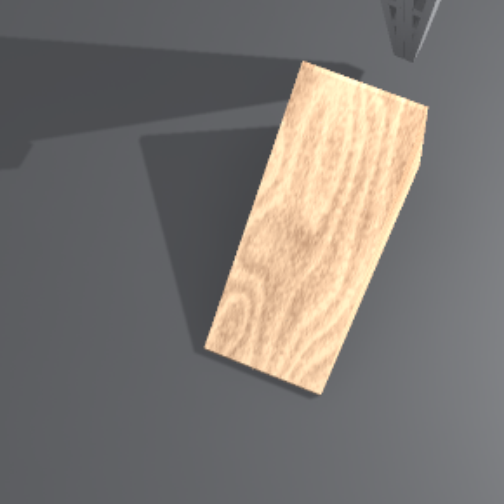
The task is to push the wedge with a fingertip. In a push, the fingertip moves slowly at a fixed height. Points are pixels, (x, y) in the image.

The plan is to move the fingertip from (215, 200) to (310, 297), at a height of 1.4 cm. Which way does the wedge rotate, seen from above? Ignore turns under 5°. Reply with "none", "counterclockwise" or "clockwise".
counterclockwise
